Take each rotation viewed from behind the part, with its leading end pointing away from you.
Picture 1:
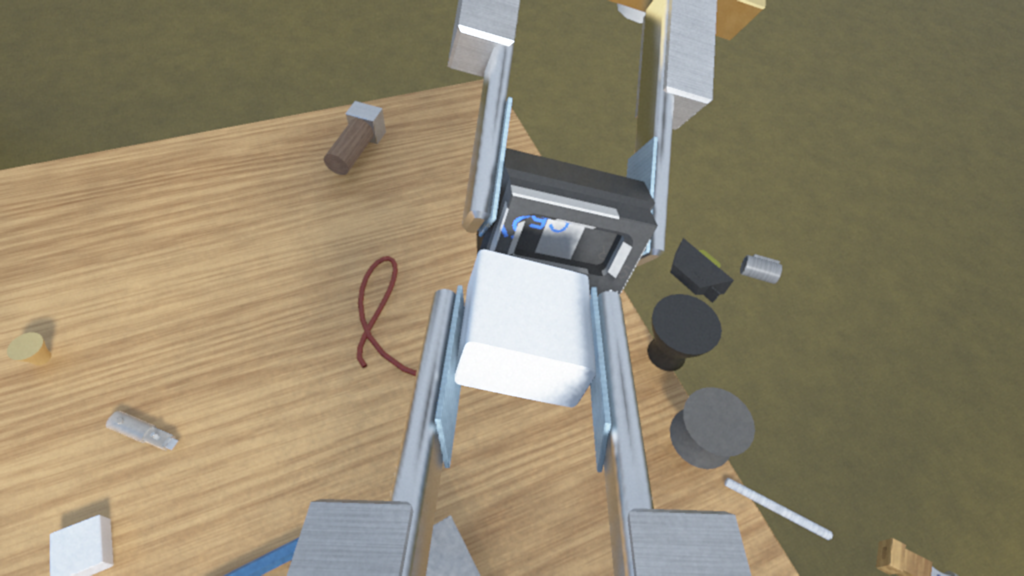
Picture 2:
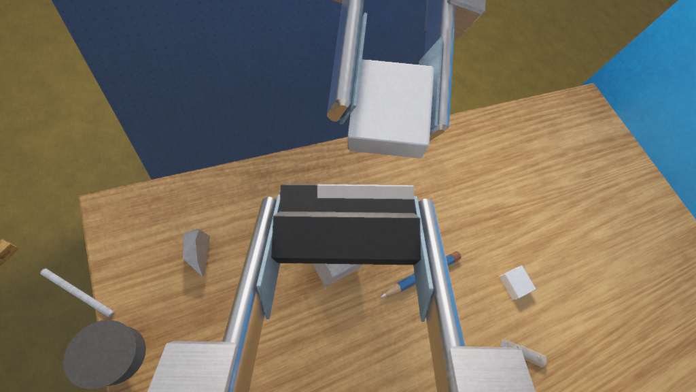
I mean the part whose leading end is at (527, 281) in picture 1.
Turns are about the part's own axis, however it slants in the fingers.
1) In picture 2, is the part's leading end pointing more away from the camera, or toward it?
Toward
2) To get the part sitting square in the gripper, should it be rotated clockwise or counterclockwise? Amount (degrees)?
Counterclockwise, 17 degrees
